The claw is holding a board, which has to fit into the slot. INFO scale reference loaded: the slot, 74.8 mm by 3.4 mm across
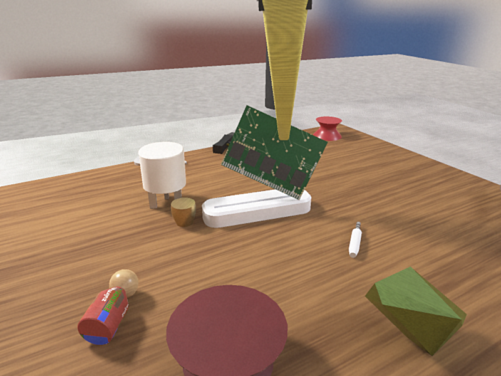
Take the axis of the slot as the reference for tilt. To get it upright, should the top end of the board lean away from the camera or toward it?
toward

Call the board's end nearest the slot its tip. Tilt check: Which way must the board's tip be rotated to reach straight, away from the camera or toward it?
The tip must be rotated 14.1° away from the camera.

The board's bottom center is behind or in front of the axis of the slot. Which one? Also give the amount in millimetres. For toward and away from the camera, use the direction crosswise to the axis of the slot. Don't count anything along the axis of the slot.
7.1 mm behind

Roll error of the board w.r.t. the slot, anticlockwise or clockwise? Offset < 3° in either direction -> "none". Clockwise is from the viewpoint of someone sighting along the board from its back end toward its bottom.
Clockwise

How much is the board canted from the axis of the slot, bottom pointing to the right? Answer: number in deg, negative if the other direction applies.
-23.3

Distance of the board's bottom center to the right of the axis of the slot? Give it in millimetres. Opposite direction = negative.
2.0

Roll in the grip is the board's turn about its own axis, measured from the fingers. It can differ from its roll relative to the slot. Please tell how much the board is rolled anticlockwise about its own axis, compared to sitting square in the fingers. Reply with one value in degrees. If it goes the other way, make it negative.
-3.3
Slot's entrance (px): [257, 200]
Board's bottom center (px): [260, 182]
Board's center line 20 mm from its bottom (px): [270, 161]
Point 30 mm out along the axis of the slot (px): [258, 168]
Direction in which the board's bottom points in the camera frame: [-0.41, 0.89, 0.20]
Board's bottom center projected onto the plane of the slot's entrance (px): [259, 196]
